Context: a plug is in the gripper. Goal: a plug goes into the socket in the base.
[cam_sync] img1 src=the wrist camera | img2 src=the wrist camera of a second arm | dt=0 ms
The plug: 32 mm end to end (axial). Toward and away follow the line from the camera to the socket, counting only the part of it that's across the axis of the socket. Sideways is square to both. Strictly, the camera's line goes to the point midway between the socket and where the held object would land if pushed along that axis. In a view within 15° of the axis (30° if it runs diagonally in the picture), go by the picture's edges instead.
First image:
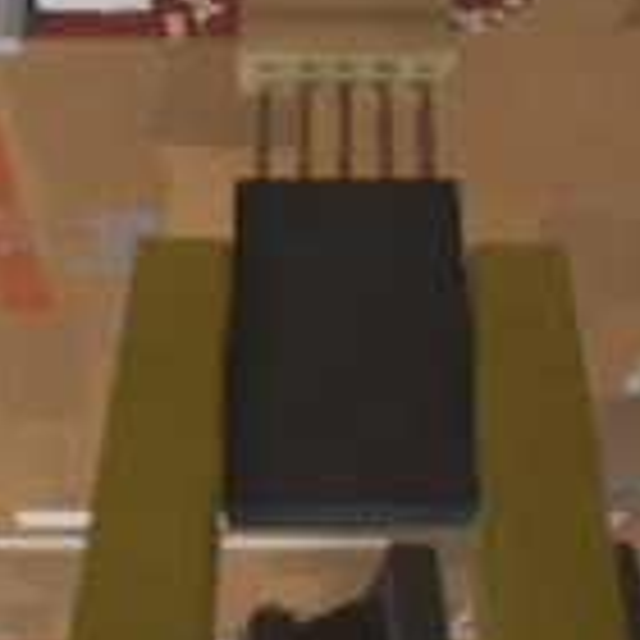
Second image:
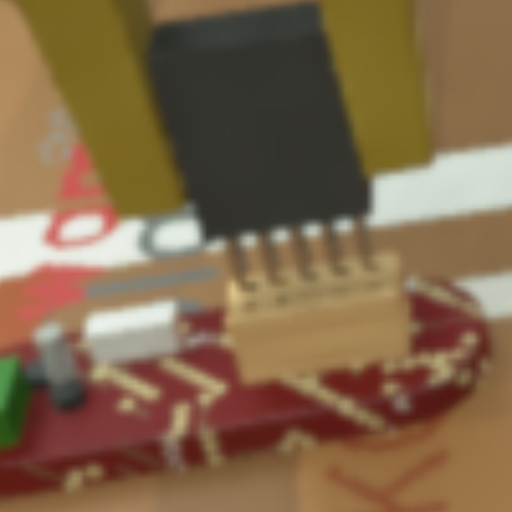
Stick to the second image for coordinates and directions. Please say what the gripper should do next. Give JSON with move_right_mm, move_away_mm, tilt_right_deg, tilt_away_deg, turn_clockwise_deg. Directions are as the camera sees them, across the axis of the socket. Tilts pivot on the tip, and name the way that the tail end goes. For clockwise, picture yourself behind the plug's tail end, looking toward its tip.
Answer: {"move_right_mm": 0.2, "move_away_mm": 0.0, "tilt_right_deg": 0, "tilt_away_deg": 0, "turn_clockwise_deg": 0}

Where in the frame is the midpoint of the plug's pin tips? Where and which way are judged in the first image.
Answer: (344, 102)

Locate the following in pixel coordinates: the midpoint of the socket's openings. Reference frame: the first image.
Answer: (346, 78)

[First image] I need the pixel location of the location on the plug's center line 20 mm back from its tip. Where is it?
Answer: (347, 347)

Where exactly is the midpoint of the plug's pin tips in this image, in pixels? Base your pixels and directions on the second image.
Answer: (306, 269)

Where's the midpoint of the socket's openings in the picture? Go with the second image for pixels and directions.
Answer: (312, 285)

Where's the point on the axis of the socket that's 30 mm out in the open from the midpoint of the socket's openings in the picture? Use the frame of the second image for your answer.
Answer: (250, 58)

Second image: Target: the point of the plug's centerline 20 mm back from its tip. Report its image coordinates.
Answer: (265, 120)

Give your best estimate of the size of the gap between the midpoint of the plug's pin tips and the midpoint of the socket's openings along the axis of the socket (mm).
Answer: 2.3

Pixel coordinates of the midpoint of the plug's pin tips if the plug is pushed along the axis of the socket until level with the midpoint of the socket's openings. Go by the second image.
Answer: (310, 285)

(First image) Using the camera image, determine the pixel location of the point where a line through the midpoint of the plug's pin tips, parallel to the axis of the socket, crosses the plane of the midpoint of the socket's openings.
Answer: (344, 78)
